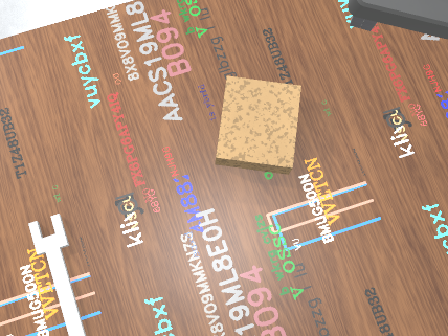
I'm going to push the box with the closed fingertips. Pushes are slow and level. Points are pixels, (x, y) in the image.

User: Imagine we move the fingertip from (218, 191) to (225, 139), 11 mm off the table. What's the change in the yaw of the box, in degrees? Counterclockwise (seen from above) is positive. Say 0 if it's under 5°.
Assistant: -20
